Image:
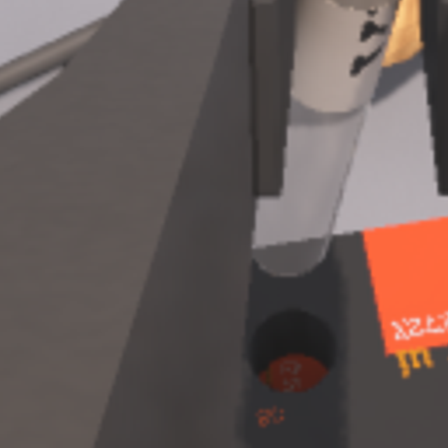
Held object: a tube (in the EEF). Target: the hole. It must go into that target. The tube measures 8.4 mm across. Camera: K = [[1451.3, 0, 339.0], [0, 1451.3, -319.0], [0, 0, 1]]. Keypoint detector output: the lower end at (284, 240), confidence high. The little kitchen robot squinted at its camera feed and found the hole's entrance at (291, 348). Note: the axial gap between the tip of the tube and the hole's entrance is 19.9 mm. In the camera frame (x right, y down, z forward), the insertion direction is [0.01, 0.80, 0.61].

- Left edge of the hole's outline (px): (249, 352)
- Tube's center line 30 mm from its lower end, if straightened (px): (271, 41)
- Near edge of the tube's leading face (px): (287, 276)
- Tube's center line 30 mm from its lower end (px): (335, 45)
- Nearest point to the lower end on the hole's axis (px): (284, 242)

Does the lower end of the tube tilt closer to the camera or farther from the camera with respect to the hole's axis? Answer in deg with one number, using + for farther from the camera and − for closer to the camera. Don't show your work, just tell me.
1

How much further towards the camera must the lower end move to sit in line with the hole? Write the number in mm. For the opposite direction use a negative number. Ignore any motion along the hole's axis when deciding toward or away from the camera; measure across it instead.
0.2
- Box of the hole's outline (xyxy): [249, 308, 334, 391]
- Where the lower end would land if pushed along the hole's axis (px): (291, 346)

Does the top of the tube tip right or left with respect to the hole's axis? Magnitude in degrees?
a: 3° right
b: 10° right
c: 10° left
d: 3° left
b

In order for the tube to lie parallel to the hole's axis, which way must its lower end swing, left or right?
Right
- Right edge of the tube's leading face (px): (322, 240)
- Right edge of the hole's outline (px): (334, 344)
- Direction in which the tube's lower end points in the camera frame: [-0.17, 0.78, 0.60]
